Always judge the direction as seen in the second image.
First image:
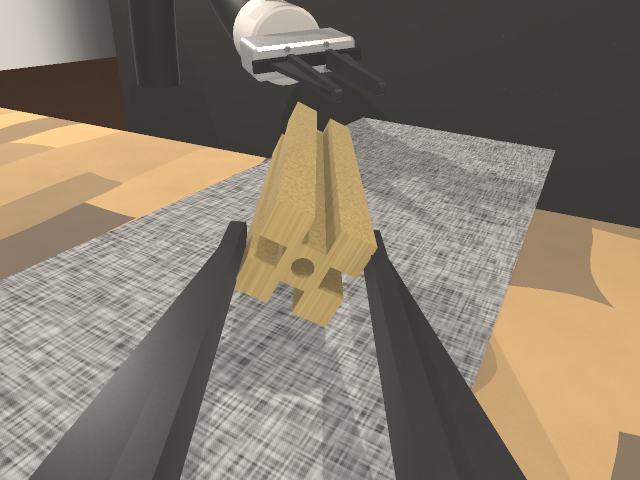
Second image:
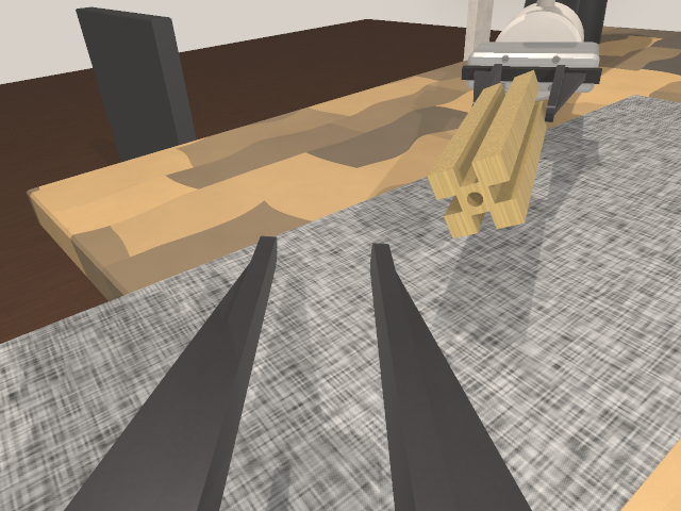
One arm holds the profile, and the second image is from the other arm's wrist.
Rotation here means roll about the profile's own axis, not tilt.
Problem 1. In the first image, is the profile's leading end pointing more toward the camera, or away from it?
away
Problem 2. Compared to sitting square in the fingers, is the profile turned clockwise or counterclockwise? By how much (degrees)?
24° counterclockwise
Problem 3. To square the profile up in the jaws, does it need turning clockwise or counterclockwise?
clockwise
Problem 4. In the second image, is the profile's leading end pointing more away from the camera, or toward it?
toward
